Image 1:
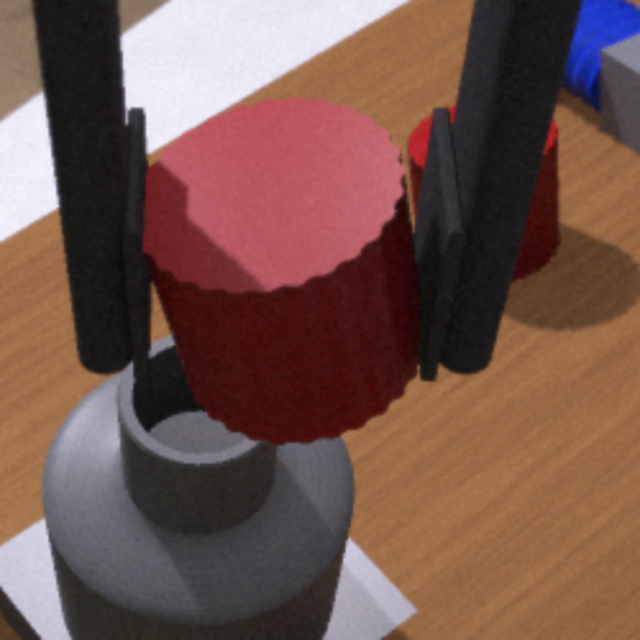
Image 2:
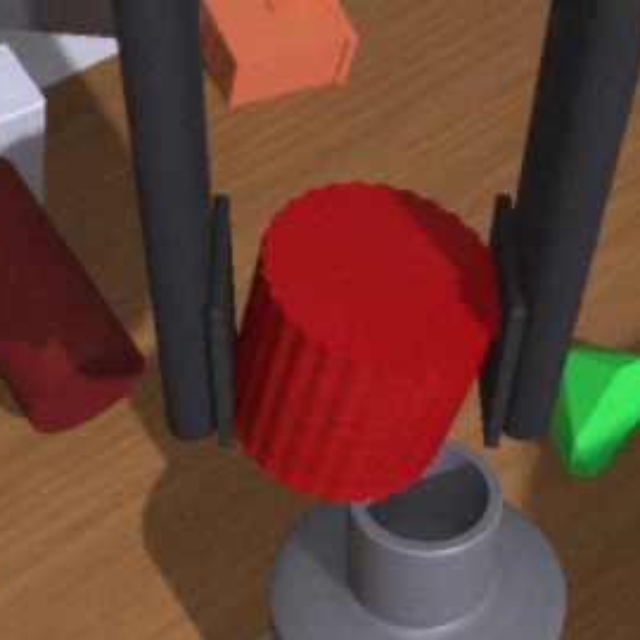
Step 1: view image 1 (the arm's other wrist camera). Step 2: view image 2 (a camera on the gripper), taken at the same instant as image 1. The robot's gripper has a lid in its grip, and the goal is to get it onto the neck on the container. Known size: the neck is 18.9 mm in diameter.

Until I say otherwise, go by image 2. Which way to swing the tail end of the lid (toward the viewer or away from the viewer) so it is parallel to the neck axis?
away

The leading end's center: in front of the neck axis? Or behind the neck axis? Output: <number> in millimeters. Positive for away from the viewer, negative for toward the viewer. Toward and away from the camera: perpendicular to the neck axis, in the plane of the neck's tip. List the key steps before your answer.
Image 2: leading end at (334, 410), neck at (425, 492)
Image 1: leading end at (304, 348), neck at (199, 396)
Let g be the gap along the axis, d the offset away from image 2's camera, and s the offset to the right in image 2
s ≈ -11.1 mm
In image 2 it looks 8.4 mm out along the axis: 0.65 g + 0.76 d + 0.04 s = 8.4
In image 1 it looks 5.2 mm out along the axis: 0.56 g - 0.82 d + 0.06 s = 5.2
Solving: g = 12.2 mm, d = 1.2 mm
Final answer: 1.2

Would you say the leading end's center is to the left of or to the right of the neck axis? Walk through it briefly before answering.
Leading end at (334, 410), neck at (425, 492)
Gap along the axis ≈ 12.2 mm
Pushed straight on, it lands at (334, 480)
Its miss has a component of 91.6 px to the left
Scale that way ≈ 8.24 px/mm
Offset = 91.6 / 8.24 = 11.1 mm
Final answer: left

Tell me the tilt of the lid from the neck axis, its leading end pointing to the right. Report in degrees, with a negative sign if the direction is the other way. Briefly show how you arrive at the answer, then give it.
Leading end at (334, 410)
20 mm back along its center line: (379, 289)
If it were straight, that would be at (335, 273)
The difference has a component of 45.4 px to the right
At about 9.82 px/mm, that's 45.4 / 9.82 = 4.6 mm
Its tail end leans asin(4.6 / 20) = 13° that way, so its leading end points to the left
Final answer: -13
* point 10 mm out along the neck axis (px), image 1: (200, 343)
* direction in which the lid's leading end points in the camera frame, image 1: [0.21, 0.55, 0.81]
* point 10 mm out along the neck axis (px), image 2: (430, 435)
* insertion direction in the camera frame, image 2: [0.02, 0.59, 0.81]
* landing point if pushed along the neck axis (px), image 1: (296, 412)
